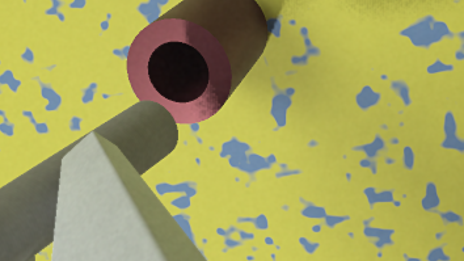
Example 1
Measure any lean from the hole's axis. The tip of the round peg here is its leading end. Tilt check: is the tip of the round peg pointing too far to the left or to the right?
right

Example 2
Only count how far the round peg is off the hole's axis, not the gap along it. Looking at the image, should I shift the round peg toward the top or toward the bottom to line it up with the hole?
Shift it toward the top of the image.

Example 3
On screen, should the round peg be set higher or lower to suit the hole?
higher

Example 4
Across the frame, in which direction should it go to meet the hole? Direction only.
left
